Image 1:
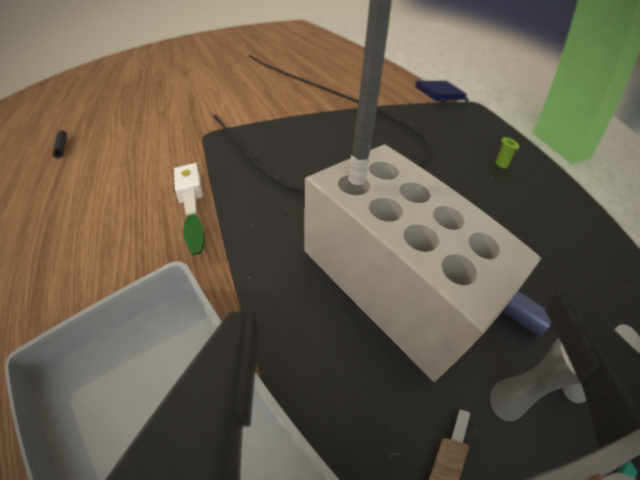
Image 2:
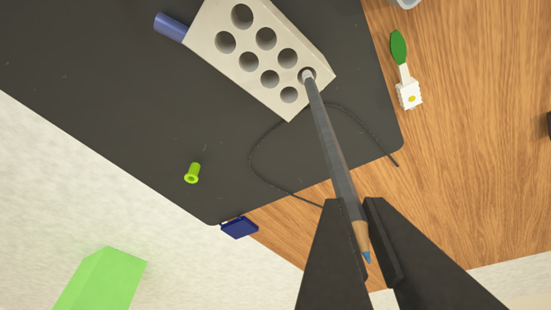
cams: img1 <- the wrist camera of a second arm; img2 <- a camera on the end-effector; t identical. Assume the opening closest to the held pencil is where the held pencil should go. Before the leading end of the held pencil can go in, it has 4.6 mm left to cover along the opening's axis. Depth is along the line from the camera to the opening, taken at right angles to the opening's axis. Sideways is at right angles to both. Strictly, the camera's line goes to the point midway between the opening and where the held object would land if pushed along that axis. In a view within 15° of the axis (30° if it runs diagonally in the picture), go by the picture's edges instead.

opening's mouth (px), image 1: x=354, y=184
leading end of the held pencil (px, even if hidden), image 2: x=306, y=74
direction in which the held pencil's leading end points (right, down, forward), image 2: [-0.02, -0.65, 0.76]
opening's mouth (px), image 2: x=306, y=76
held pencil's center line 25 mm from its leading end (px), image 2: x=311, y=88
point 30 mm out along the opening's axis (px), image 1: x=362, y=125
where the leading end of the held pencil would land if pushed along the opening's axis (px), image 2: x=305, y=72
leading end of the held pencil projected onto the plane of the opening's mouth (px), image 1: x=355, y=189
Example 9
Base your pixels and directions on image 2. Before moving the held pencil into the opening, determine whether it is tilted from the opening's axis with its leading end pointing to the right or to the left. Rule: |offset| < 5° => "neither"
neither
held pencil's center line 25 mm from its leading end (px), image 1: x=364, y=131
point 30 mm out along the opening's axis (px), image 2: x=312, y=93
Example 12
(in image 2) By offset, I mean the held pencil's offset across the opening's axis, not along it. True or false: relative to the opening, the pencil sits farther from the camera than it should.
False
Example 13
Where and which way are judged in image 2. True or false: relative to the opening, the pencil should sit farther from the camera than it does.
True
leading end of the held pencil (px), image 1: x=356, y=181
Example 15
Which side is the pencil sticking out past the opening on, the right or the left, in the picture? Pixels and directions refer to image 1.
right
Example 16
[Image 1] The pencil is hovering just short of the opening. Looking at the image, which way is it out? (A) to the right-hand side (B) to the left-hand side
A
